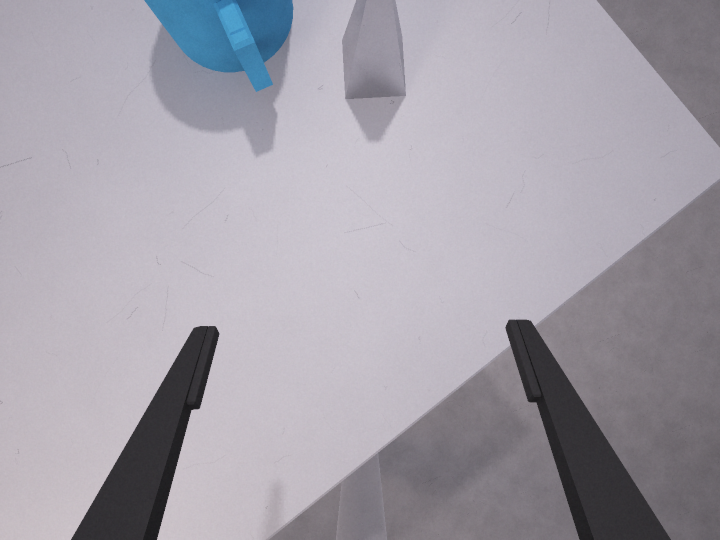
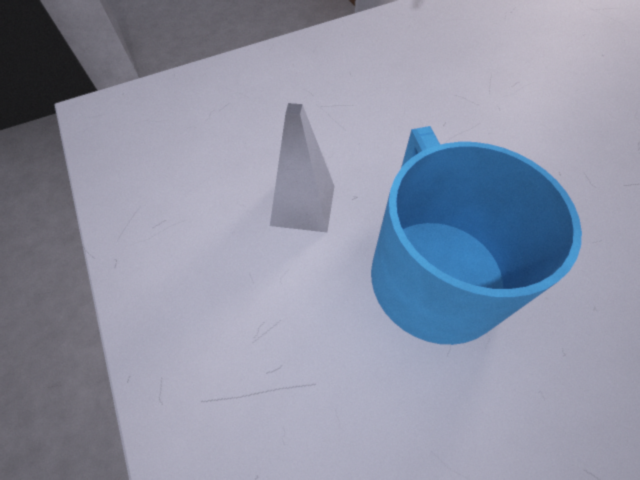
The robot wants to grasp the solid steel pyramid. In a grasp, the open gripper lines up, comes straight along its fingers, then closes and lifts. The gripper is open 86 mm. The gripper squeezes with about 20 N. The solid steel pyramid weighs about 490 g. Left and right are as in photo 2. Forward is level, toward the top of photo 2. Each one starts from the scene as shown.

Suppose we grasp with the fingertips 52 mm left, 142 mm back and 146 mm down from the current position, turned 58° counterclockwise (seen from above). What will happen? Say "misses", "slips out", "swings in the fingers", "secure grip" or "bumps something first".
slips out

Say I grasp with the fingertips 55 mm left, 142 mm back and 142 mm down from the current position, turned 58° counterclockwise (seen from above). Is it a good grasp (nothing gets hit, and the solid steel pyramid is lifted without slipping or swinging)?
No.

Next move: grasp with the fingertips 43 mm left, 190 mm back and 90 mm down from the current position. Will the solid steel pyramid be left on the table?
No.

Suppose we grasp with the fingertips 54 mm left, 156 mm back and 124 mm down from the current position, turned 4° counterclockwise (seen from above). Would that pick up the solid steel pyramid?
Yes.

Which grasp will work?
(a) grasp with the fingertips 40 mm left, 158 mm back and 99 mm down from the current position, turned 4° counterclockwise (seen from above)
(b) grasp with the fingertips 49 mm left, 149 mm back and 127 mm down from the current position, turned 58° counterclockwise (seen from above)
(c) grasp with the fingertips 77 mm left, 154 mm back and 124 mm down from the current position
(a)

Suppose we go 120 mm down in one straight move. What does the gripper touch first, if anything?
Nothing

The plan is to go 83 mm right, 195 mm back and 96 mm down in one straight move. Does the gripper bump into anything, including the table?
Yes

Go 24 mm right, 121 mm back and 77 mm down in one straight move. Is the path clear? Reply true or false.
true

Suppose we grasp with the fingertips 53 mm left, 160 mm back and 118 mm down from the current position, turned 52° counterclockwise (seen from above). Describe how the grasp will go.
It slips out as the fingers close.

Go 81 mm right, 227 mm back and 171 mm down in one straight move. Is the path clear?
No.
